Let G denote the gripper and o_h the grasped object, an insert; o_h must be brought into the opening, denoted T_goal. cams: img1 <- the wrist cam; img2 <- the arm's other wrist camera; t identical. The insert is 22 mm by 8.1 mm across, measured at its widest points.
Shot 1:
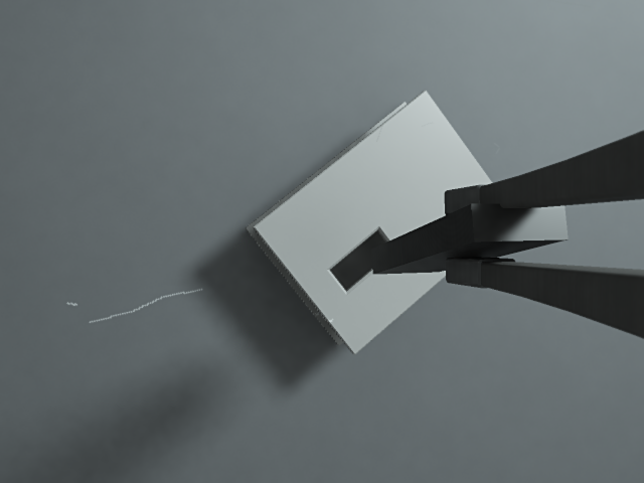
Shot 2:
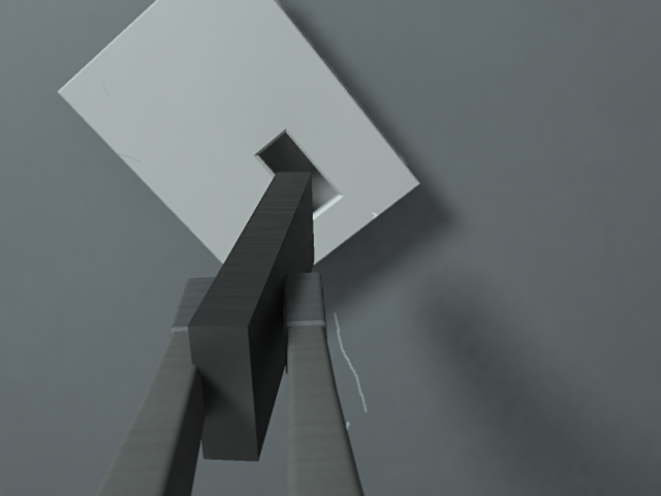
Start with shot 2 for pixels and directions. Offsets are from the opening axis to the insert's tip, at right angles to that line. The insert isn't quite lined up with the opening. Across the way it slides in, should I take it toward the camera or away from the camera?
away
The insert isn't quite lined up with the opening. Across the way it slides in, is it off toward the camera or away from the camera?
toward
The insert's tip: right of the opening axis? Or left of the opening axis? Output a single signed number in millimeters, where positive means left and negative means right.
1.2
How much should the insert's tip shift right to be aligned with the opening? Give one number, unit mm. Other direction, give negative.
1.2
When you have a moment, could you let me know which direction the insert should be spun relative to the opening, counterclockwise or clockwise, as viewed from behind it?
Counterclockwise
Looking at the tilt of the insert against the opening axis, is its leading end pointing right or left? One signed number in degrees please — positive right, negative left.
8
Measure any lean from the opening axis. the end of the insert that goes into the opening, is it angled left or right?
right
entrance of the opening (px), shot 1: (363, 260)
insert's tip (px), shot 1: (405, 260)
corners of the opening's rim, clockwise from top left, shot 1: (330, 270), (378, 229), (395, 251), (347, 291)
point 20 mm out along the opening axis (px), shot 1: (379, 262)
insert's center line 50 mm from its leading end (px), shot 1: (474, 237)
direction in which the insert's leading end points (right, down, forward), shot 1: [-0.21, 0.14, 0.97]
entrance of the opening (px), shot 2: (299, 176)
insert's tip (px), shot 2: (296, 217)
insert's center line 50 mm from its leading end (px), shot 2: (255, 318)
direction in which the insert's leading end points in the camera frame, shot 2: [0.10, -0.38, 0.92]
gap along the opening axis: 40.8 mm
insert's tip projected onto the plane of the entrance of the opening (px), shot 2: (294, 170)
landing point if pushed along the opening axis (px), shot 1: (367, 257)
